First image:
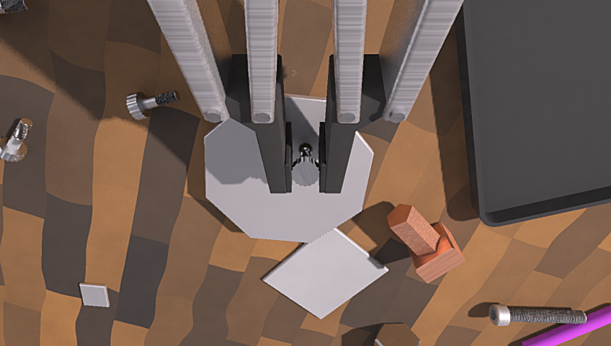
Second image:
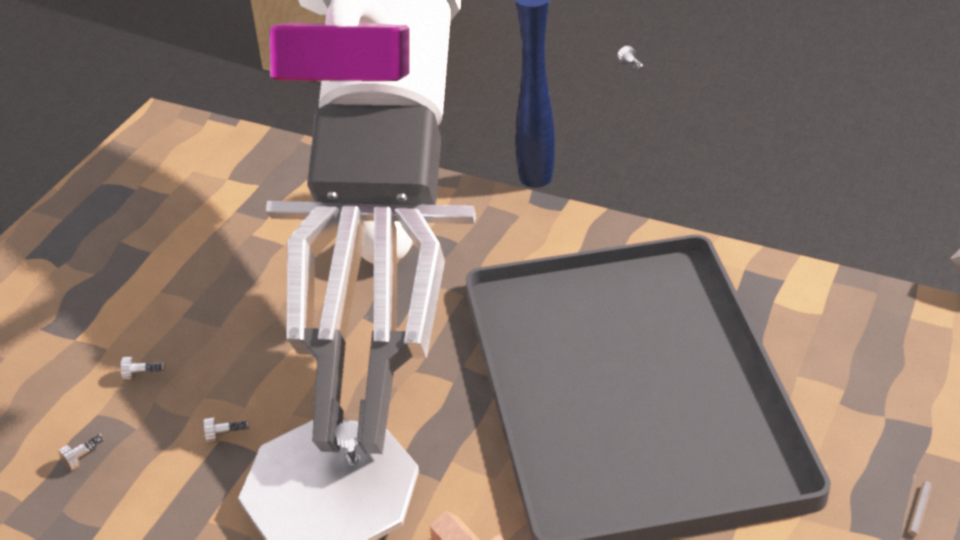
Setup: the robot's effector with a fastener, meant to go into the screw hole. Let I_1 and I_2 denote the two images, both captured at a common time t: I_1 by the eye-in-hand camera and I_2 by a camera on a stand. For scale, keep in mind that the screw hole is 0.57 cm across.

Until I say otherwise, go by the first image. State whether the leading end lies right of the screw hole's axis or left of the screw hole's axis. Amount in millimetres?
0 mm
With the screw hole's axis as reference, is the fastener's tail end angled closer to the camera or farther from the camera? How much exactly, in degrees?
0 degrees
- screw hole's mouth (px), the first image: [305, 149]
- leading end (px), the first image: [305, 152]
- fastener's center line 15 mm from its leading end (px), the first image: [305, 167]
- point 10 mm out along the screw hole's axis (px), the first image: [305, 158]
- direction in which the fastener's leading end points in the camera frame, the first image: [0.00, -0.48, 0.88]
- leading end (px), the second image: [351, 460]
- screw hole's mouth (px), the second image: [352, 458]
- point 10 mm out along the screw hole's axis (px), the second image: [350, 444]
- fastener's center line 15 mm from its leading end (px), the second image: [348, 439]
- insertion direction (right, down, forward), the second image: [0.04, 0.75, 0.66]
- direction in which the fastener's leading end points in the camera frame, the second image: [0.04, 0.75, 0.66]
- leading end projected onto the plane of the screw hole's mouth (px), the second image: [351, 461]
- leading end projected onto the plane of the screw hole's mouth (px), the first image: [305, 152]
